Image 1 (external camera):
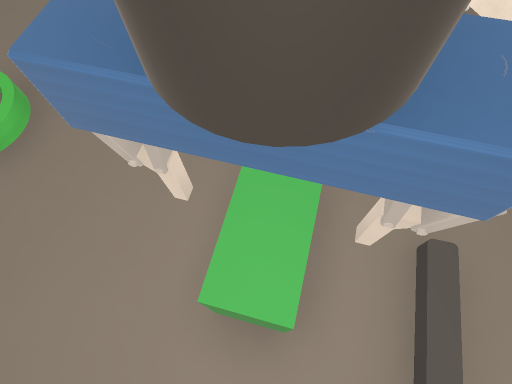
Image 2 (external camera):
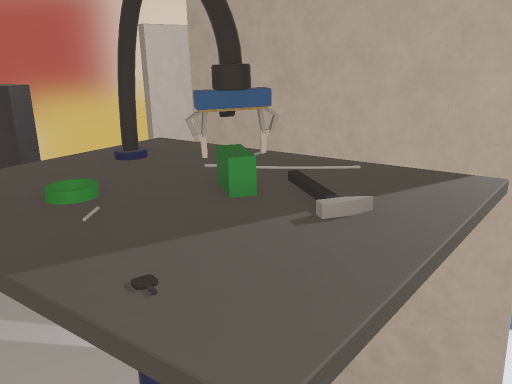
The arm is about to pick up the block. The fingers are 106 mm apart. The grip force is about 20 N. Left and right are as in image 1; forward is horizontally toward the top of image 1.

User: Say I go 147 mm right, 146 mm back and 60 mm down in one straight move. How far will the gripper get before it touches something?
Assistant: About 34 mm
